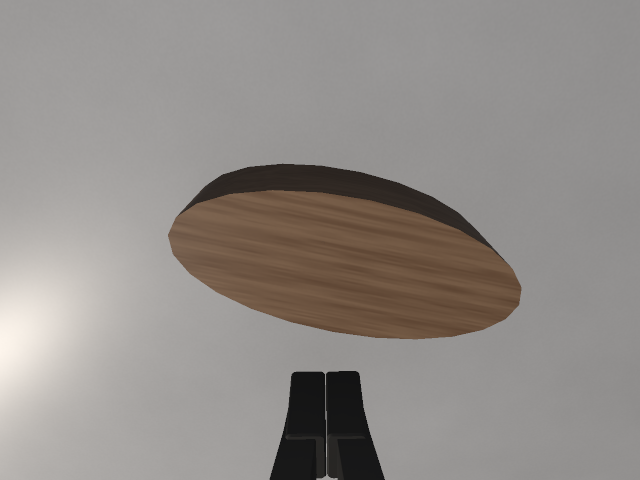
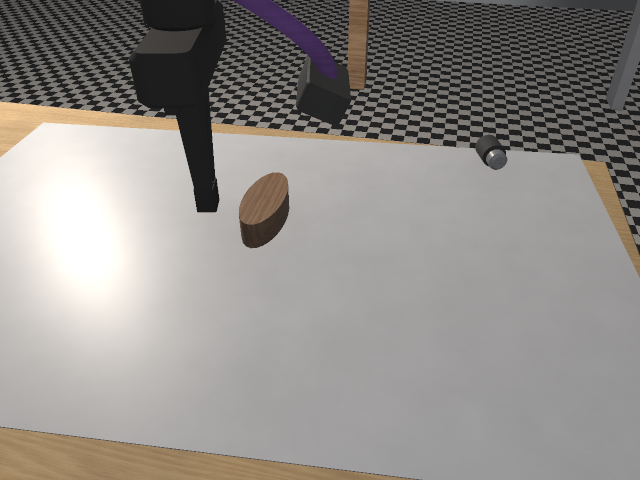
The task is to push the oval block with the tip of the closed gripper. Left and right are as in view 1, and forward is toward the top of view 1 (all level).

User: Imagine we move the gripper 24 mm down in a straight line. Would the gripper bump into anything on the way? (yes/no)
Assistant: yes
